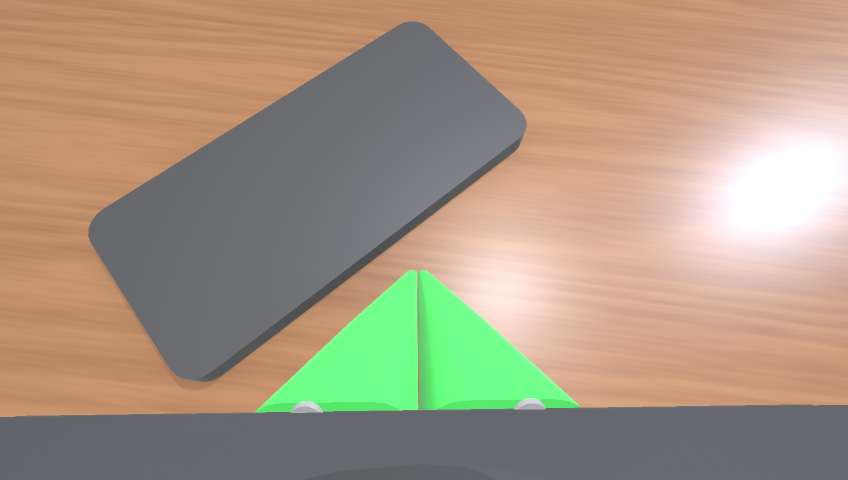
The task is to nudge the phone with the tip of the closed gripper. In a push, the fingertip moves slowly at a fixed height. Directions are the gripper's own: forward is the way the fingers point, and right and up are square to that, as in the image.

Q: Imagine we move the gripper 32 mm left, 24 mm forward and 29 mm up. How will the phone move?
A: It slides along with almost no turn.

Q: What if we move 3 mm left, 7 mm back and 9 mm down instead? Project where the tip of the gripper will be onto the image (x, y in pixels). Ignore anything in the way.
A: (407, 328)

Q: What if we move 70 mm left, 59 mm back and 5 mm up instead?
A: (33, 410)

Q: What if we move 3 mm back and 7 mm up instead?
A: (417, 272)

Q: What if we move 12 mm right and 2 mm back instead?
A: (457, 293)
